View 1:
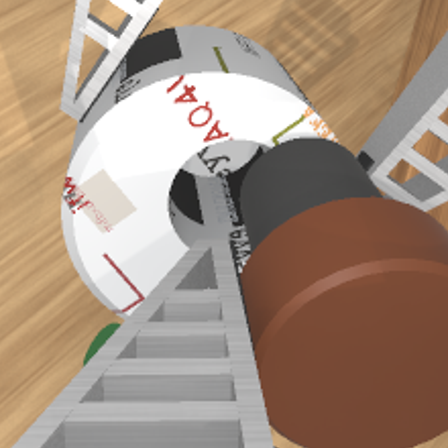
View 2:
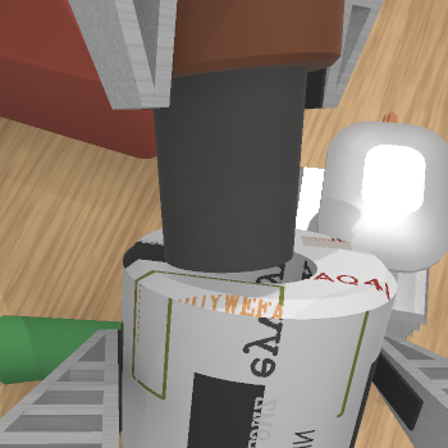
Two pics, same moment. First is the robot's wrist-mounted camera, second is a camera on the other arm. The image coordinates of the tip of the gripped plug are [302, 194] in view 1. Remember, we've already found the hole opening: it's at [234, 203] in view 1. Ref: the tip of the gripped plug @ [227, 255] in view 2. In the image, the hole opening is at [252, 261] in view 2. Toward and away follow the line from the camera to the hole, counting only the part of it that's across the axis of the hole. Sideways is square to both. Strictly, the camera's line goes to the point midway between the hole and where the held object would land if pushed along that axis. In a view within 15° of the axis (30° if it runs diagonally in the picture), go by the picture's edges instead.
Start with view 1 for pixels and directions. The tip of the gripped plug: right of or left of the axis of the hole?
Right
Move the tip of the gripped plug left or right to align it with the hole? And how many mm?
11.7 mm left
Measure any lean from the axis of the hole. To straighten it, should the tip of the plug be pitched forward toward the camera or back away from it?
The tip should be pitched back away from the camera.
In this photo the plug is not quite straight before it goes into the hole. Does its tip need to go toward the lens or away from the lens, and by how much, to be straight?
Away from the lens, 7°
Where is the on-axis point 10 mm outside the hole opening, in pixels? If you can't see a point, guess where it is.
[241, 226]
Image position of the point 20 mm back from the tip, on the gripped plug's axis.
[330, 257]
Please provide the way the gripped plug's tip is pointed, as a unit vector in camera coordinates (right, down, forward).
[-0.06, -0.51, 0.86]
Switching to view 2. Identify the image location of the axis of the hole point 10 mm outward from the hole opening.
[259, 211]
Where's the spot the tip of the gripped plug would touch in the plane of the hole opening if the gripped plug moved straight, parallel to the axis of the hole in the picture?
[224, 277]
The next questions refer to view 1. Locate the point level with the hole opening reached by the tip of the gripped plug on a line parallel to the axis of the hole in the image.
[297, 185]
